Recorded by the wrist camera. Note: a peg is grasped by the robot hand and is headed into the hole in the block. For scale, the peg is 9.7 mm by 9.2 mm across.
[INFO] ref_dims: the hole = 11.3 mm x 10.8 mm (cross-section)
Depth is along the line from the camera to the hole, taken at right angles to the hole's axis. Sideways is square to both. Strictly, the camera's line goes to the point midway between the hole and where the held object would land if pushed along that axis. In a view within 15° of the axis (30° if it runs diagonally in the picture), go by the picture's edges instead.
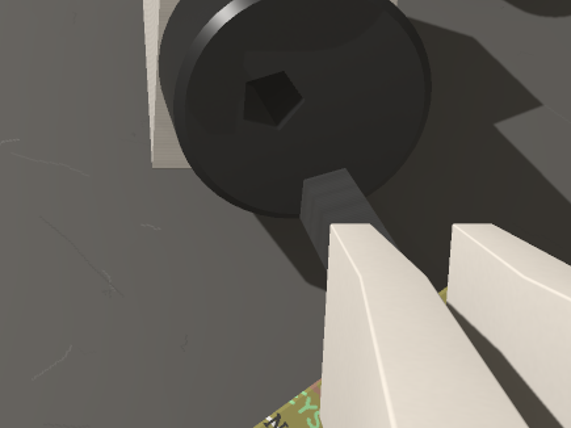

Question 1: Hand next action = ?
It's lined up and straight, so push it straight in.
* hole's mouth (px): (271, 100)
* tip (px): (330, 199)
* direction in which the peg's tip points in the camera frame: [0.01, -0.36, 0.93]
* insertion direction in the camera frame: [0.00, -0.35, 0.94]
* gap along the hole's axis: 42.3 mm
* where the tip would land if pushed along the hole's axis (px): (270, 101)
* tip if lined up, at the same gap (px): (332, 199)
